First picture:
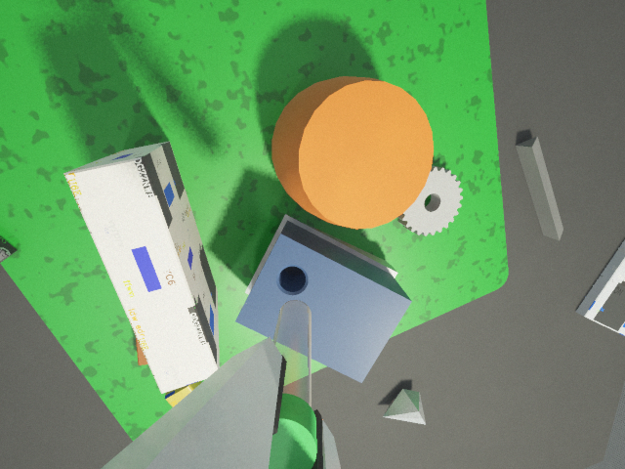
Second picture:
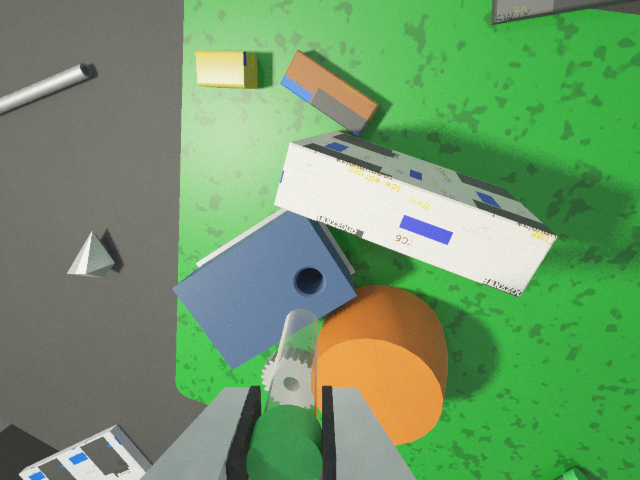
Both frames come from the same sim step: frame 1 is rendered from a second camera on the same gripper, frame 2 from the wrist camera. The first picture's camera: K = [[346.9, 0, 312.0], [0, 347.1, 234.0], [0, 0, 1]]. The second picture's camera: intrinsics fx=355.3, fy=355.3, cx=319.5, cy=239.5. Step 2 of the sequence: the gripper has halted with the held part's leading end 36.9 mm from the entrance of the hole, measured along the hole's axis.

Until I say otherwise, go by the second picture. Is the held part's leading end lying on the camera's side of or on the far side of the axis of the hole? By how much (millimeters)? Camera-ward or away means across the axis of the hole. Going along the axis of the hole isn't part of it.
3 mm to the far side
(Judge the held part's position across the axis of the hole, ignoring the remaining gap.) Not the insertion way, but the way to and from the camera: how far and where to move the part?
3 mm closer to the camera
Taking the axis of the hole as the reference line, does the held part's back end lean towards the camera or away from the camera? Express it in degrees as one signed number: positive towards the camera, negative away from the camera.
0
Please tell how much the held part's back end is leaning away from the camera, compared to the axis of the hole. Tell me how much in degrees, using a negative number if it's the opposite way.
0
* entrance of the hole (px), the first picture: [292, 280]
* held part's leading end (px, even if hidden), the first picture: [295, 314]
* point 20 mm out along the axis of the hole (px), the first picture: [289, 296]
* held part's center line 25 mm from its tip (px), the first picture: [290, 351]
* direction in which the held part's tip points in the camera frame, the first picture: [0.00, -0.18, 0.98]
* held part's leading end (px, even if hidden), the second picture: [301, 322]
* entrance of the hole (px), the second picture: [309, 281]
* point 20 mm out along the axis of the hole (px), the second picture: [308, 297]
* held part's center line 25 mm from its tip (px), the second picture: [297, 361]
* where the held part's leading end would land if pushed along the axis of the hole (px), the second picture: [305, 287]
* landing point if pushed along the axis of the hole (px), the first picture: [299, 280]
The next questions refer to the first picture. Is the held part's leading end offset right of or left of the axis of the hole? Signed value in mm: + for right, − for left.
3
